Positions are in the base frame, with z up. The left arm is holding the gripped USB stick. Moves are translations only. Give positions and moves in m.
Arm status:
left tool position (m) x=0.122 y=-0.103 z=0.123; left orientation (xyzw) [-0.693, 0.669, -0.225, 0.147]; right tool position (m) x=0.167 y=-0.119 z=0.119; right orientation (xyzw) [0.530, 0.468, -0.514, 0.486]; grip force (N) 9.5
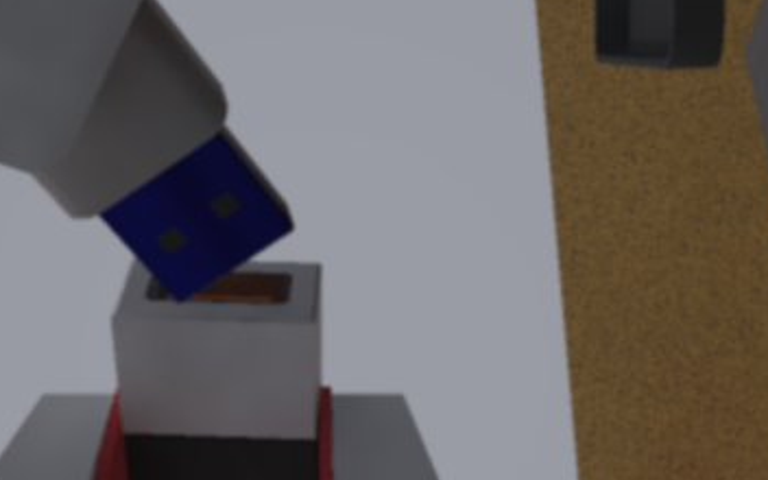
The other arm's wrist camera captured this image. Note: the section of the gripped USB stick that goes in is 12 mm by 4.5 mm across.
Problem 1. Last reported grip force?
9.5 N

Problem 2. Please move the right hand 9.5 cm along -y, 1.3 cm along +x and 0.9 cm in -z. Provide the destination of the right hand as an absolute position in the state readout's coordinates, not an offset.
x=0.180 y=-0.214 z=0.110
